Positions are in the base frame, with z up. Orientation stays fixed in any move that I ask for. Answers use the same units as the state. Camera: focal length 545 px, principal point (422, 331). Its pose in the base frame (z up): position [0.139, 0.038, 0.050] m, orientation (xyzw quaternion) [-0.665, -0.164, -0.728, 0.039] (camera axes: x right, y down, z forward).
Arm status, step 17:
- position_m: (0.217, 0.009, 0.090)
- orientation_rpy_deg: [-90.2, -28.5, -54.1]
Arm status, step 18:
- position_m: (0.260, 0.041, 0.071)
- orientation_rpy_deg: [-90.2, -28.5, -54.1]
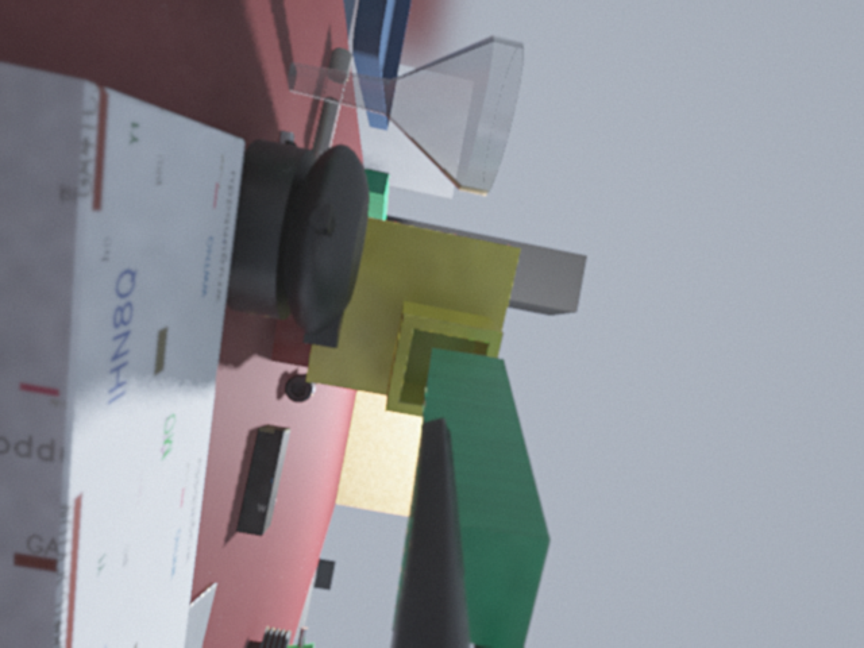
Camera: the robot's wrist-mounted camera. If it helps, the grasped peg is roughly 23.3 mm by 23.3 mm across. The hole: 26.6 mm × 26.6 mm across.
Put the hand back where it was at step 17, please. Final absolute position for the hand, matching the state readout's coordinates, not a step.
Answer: (0.217, 0.009, 0.090)
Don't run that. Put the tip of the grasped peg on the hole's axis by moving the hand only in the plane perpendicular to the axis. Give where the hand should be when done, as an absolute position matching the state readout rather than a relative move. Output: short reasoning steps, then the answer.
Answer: Now at (0.260, 0.041, 0.071)
Move by (0.000, 0.000, -0.005)
x: 0.260 + 0.000 = 0.260
y: 0.041 + 0.000 = 0.041
z: 0.071 - 0.005 = 0.066
Answer: (0.260, 0.041, 0.066)
